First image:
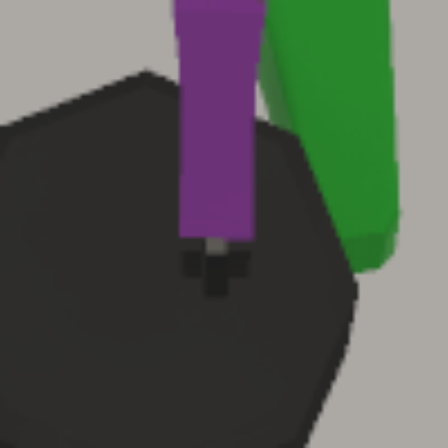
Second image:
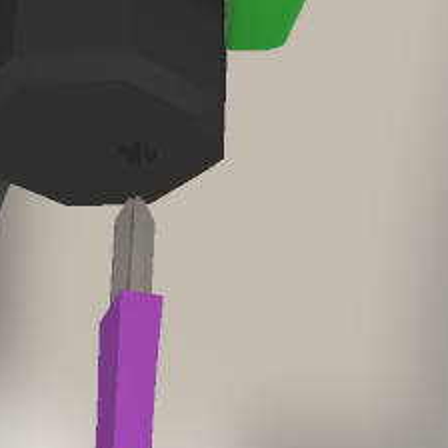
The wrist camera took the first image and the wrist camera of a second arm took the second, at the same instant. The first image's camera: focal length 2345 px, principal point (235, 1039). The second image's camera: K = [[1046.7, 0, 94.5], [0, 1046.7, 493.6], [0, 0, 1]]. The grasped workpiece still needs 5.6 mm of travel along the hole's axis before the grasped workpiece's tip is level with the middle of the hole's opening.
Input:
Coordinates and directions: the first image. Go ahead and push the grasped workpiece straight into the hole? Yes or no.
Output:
Yes. It's lined up and straight, so guide it straight in.
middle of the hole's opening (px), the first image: (215, 264)
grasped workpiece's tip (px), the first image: (216, 235)
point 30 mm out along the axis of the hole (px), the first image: (218, 79)
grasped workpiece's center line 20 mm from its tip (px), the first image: (217, 111)
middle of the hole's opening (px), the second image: (138, 153)
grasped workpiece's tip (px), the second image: (136, 200)
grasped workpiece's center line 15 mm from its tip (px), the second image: (128, 331)
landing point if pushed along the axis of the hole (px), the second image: (138, 153)
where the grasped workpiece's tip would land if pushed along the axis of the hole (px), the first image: (215, 264)
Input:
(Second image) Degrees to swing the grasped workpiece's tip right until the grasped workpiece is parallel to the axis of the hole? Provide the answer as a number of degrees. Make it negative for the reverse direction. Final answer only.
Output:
0
